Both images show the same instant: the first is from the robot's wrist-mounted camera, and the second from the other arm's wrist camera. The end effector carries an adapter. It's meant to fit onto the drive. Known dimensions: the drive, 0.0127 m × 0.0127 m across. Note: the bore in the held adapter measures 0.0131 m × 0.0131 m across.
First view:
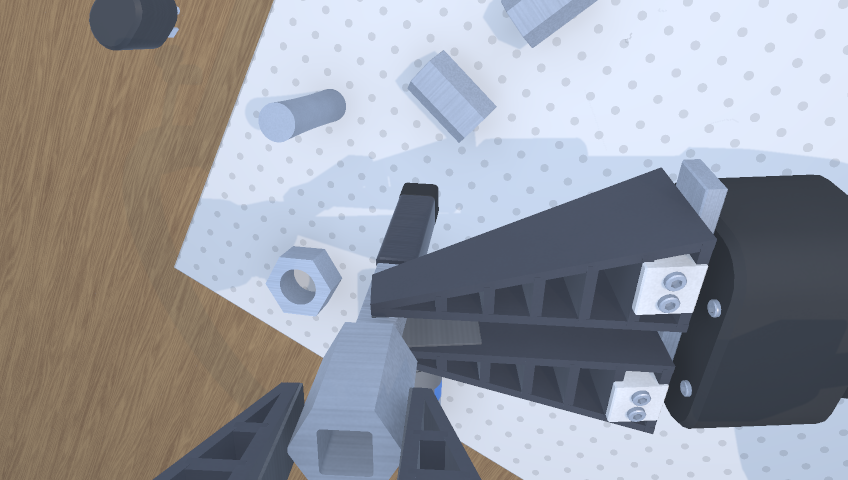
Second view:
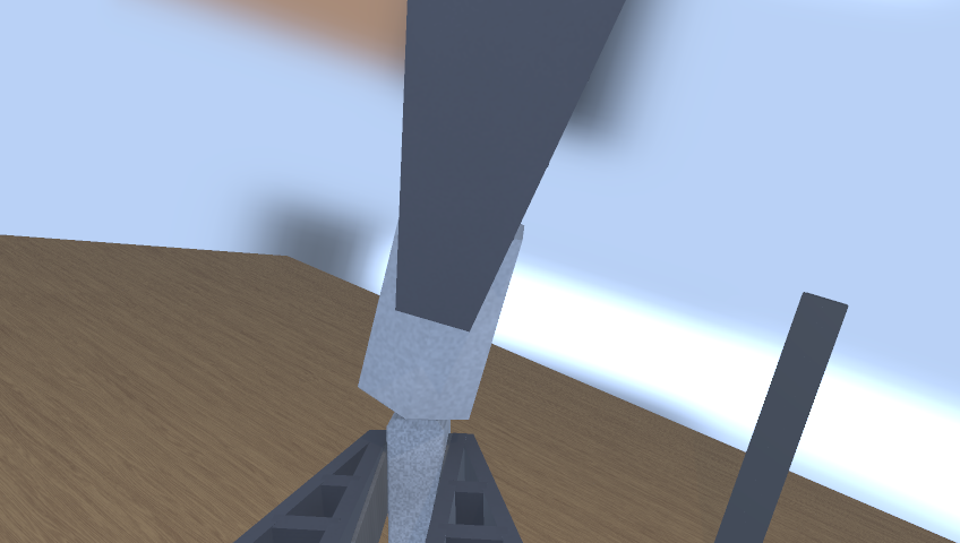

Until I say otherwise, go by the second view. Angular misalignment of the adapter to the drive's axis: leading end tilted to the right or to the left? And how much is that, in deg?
14° left

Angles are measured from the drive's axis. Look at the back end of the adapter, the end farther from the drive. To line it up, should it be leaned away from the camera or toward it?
Away

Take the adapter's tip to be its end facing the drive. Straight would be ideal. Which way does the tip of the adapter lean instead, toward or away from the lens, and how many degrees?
Away from the lens, 9°

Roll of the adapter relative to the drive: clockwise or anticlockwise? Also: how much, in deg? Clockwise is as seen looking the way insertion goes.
0°
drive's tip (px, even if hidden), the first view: (374, 346)
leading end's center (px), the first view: (370, 358)
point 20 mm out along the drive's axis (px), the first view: (357, 397)
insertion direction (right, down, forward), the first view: [0.17, -0.57, 0.81]
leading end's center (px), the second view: (418, 389)
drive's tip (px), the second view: (419, 411)
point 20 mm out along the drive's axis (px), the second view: (419, 324)
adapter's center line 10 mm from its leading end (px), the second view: (429, 349)
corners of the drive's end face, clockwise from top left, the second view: (401, 402), (446, 403), (439, 421), (391, 419)
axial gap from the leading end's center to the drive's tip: 5 mm
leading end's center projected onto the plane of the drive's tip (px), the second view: (419, 411)
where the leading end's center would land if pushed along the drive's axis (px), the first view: (374, 346)
